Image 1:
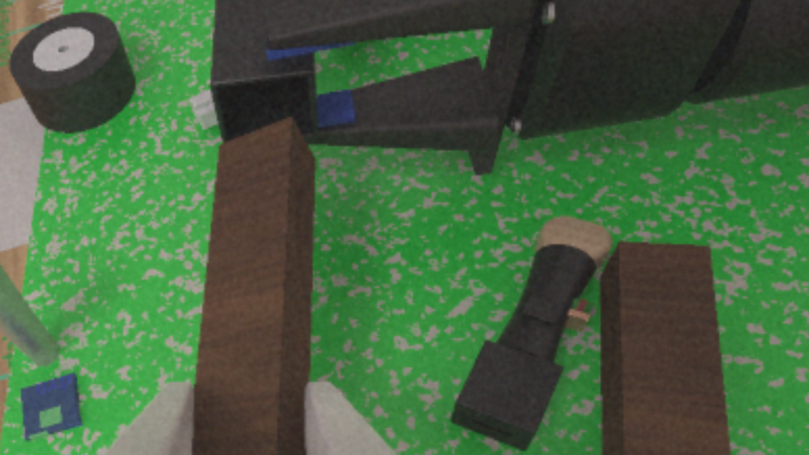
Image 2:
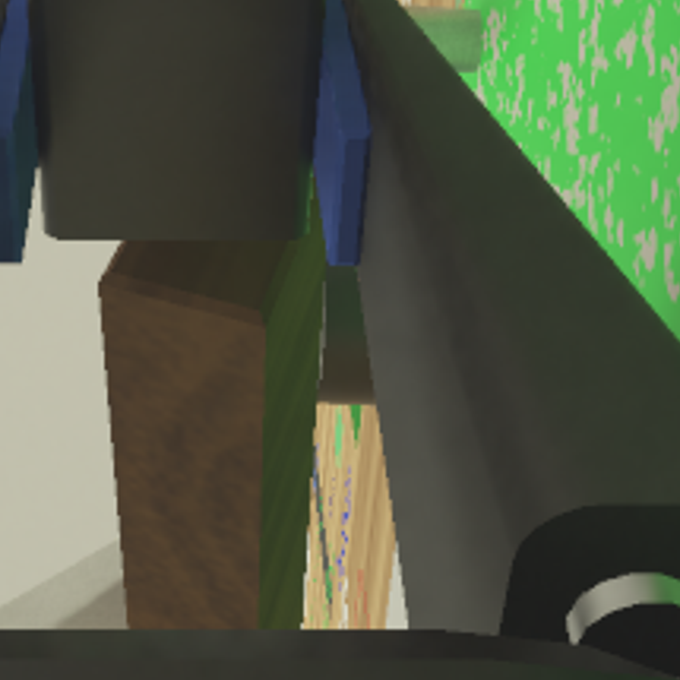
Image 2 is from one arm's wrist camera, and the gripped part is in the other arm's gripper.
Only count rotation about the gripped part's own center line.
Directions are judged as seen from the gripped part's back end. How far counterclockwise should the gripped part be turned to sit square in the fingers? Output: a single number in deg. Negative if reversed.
-29

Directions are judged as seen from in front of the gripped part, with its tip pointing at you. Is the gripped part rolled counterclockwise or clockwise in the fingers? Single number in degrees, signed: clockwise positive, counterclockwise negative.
+29

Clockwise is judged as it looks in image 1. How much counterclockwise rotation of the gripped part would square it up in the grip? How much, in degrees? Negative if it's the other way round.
-29

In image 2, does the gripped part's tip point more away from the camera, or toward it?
Toward
